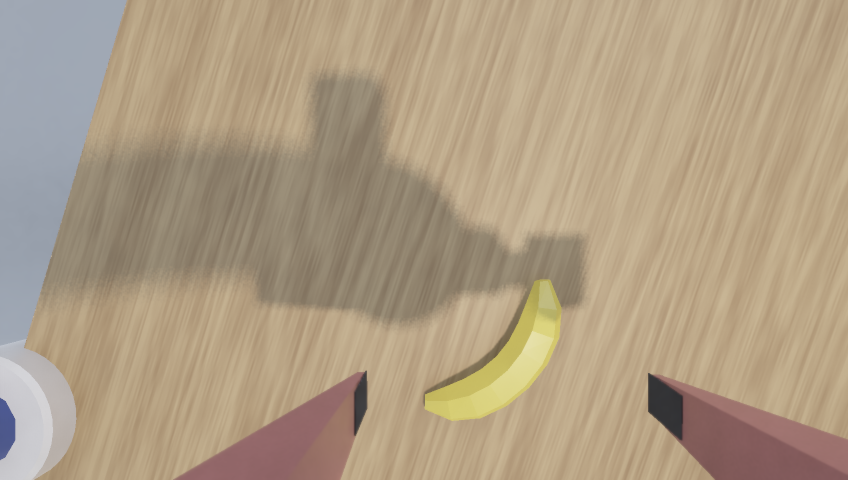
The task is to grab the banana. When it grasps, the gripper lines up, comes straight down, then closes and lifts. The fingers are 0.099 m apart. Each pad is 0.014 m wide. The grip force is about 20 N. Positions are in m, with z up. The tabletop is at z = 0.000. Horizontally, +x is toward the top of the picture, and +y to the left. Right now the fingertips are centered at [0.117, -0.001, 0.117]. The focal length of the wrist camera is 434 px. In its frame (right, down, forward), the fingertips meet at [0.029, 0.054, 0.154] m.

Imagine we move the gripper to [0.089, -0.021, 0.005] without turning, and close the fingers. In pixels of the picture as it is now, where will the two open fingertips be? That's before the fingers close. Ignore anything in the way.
[430, 368] and [593, 369]

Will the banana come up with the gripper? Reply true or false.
true
